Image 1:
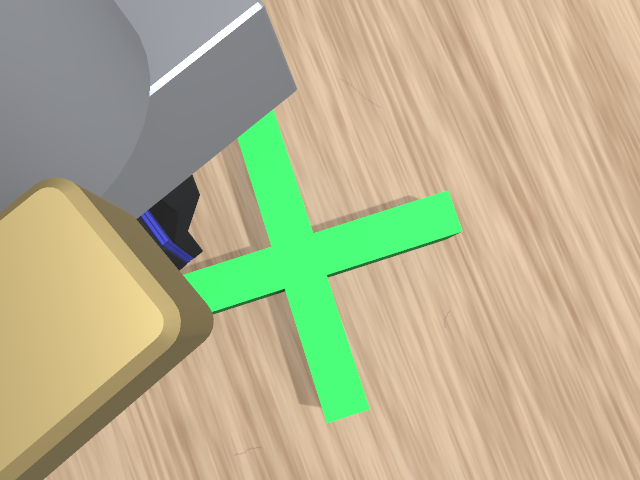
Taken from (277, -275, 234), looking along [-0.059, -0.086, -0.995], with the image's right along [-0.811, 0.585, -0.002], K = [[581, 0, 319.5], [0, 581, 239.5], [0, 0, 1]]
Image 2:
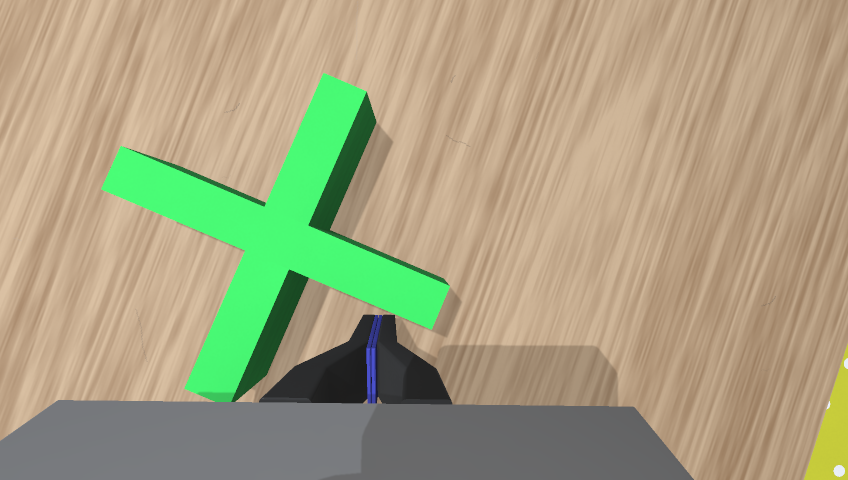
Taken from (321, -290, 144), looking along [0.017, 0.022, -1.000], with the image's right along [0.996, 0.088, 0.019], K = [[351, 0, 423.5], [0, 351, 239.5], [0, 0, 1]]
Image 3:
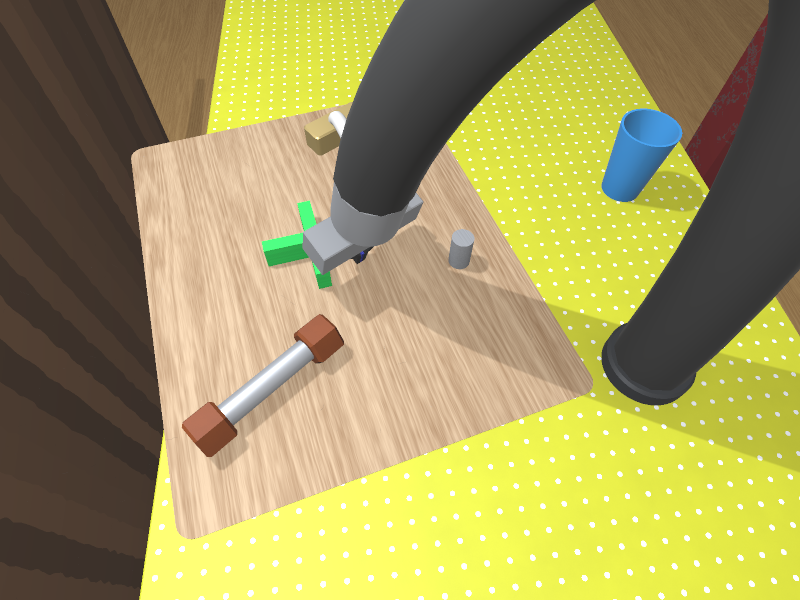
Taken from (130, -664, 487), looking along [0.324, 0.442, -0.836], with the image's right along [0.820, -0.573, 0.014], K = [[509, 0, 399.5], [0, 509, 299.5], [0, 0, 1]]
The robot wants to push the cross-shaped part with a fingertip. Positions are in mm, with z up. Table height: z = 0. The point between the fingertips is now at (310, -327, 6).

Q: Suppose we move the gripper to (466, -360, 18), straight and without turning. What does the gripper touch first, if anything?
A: Nothing
